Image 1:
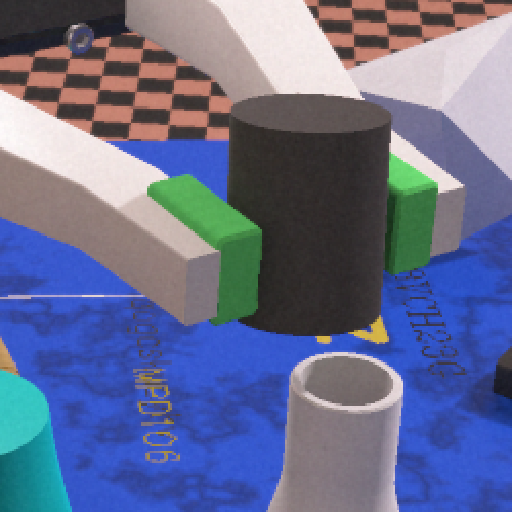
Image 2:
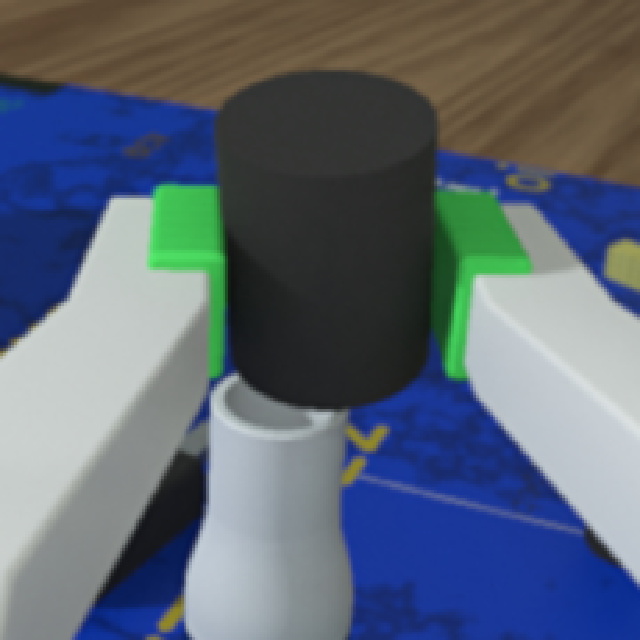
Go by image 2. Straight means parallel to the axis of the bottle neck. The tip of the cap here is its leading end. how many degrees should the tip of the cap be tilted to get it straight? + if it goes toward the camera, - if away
+9.7°
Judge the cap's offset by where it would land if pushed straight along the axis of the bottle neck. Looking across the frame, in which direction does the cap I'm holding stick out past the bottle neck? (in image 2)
To the right.
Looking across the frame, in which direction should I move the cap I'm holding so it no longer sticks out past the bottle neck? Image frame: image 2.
To the left.
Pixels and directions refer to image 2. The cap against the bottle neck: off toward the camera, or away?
toward the camera
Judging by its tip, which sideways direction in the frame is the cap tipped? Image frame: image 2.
Right
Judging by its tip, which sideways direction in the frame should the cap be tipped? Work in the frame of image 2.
Left
